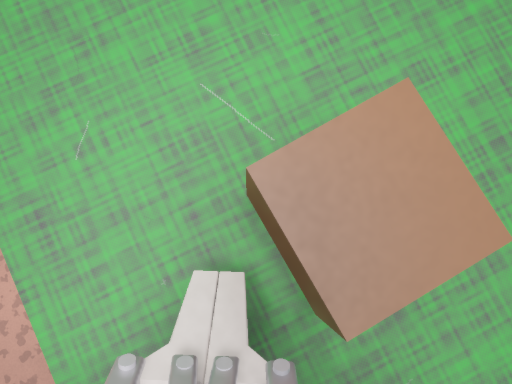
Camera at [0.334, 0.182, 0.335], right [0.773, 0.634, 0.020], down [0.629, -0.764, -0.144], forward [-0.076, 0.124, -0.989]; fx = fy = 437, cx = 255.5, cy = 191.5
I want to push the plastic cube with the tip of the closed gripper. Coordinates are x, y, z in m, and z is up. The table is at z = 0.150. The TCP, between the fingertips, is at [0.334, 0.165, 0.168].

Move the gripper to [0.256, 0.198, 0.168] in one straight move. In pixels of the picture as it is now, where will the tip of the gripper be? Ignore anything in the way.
[122, 99]

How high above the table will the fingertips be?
0.018 m

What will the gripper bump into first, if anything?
Nothing

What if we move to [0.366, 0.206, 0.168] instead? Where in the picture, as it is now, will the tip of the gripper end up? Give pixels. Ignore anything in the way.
[353, 261]

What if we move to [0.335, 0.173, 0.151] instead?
[236, 273]

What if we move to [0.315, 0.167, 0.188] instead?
[174, 254]
